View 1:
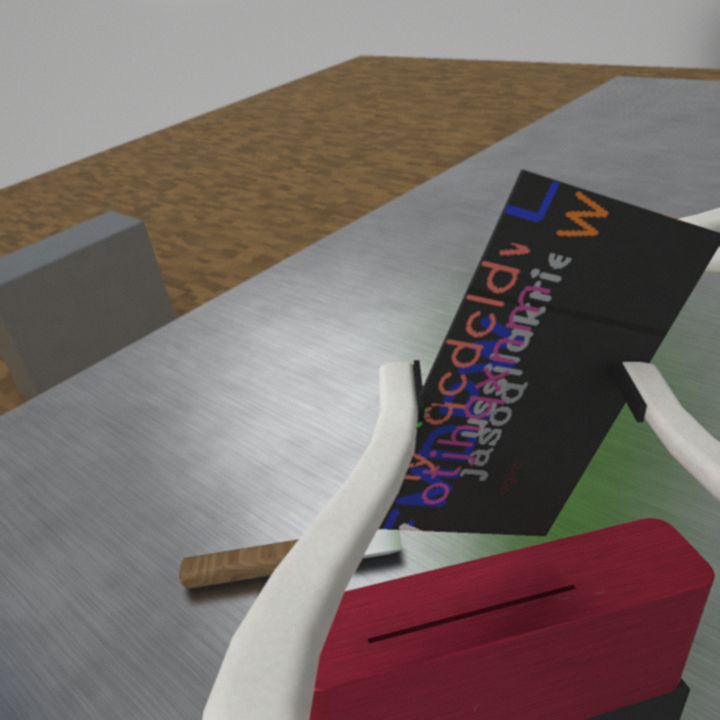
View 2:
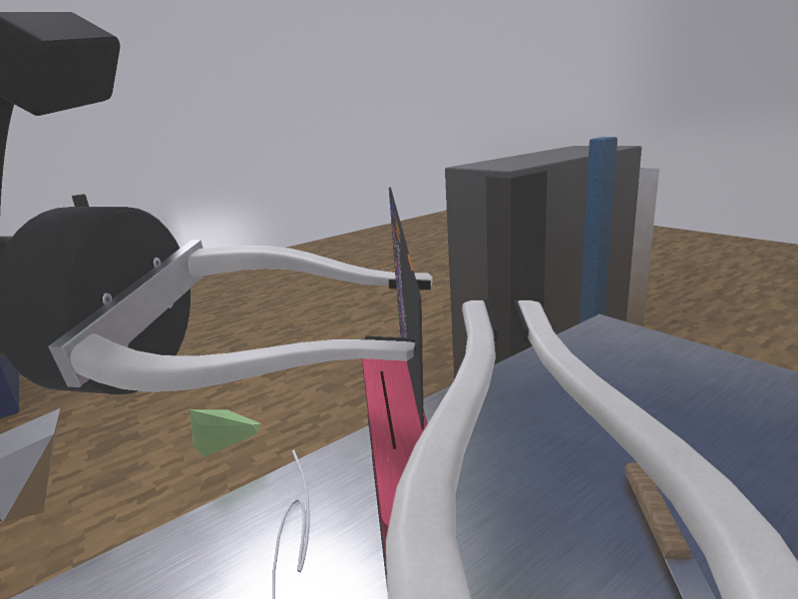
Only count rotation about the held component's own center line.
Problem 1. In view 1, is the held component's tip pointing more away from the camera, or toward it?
away

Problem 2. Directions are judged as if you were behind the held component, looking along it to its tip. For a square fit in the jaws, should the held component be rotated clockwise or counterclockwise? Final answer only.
clockwise

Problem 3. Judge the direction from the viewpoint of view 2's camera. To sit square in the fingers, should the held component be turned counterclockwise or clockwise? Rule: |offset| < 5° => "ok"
clockwise

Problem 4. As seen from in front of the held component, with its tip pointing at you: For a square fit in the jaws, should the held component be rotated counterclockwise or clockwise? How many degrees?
counterclockwise, 20°
